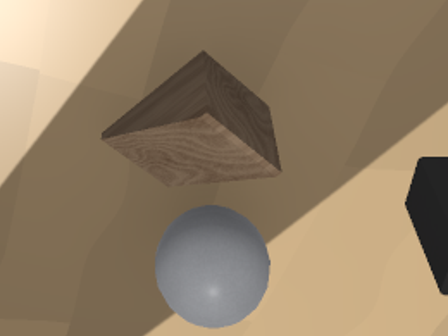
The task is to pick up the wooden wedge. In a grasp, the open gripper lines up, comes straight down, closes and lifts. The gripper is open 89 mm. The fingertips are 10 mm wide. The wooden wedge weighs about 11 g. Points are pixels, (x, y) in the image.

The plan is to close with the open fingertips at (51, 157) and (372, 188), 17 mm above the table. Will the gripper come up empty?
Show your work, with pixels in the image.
Way in: clear.
The fingers overlap it by 6 mm from their tips.
They meet a corner or a slope.
That's too steep for friction to hold.
Answer: Yes
